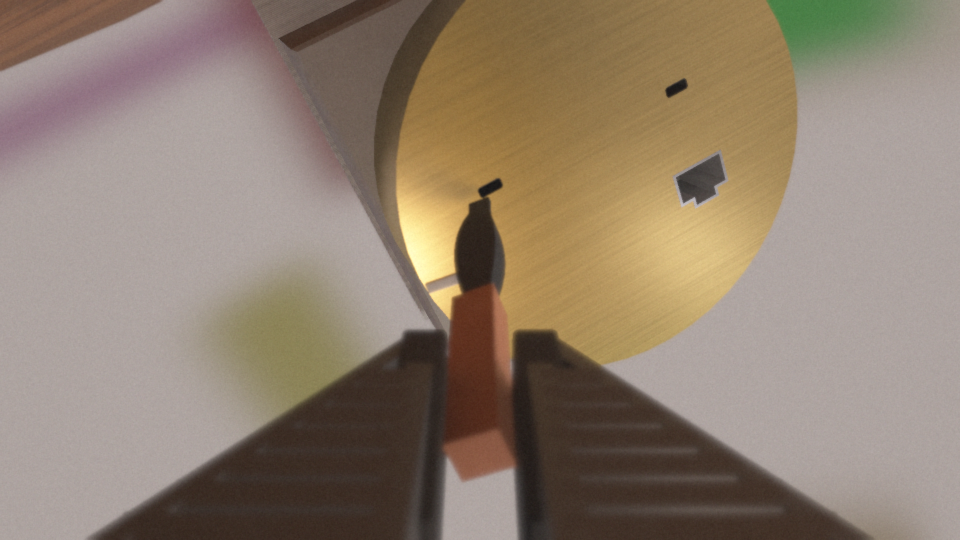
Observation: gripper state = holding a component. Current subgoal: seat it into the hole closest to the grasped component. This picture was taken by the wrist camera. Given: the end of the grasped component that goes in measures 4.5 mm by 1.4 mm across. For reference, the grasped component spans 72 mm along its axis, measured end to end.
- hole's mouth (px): (490, 187)
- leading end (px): (479, 202)
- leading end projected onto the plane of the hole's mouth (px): (474, 198)
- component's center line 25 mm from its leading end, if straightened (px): (525, 240)
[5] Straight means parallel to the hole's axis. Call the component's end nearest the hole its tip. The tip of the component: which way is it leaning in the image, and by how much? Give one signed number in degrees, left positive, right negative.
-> -18°
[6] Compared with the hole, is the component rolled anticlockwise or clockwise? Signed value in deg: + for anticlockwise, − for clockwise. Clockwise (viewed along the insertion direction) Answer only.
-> -1
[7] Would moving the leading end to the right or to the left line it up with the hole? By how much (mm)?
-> right, 3.6 mm
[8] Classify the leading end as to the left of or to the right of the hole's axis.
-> left
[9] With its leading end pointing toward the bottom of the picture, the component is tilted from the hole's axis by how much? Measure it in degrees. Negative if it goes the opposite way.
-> -8
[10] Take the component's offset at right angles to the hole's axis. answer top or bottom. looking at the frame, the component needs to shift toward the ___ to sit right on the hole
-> top
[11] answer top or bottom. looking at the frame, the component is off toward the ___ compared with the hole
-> bottom
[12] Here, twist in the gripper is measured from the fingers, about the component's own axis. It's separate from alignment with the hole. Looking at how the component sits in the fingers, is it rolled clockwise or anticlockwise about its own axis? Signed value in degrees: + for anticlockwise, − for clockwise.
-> 21
